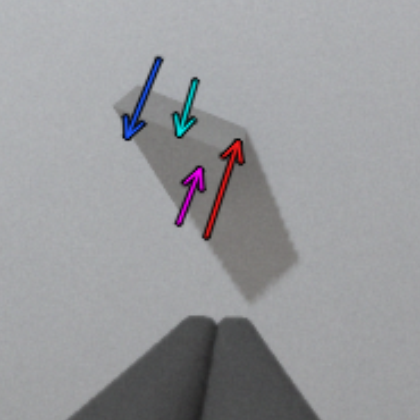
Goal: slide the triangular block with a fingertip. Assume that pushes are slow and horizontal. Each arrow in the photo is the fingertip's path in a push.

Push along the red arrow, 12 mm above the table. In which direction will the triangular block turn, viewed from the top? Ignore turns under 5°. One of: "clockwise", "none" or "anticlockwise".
anticlockwise
